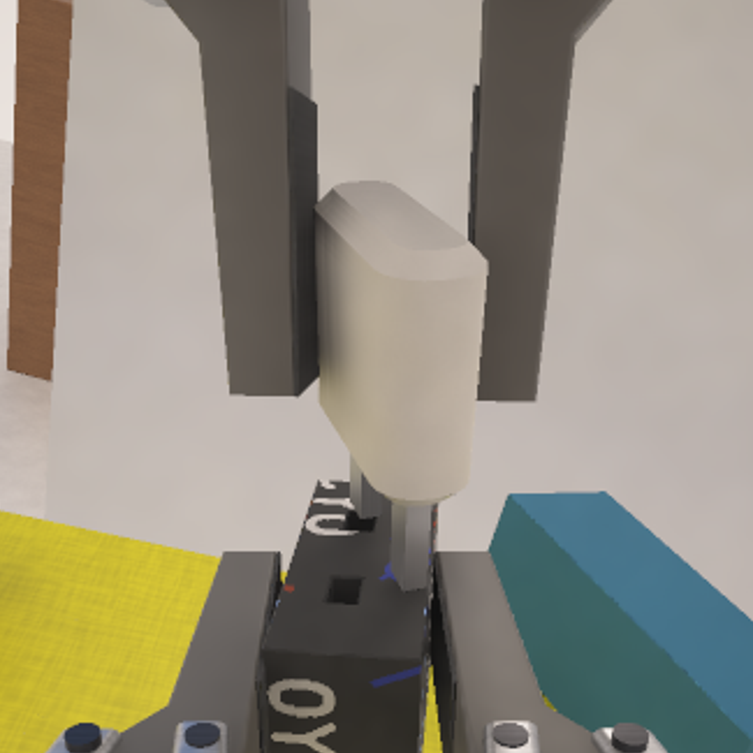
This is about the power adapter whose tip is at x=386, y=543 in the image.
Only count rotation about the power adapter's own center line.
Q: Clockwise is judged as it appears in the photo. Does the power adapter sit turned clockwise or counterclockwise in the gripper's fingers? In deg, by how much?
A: counterclockwise, 24.4°
